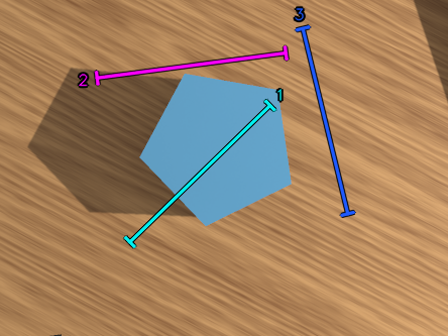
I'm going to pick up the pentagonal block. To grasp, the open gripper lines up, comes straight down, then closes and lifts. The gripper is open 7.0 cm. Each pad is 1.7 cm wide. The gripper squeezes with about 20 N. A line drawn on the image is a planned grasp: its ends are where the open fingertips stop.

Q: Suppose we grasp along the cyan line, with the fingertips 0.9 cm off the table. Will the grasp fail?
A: Yes.
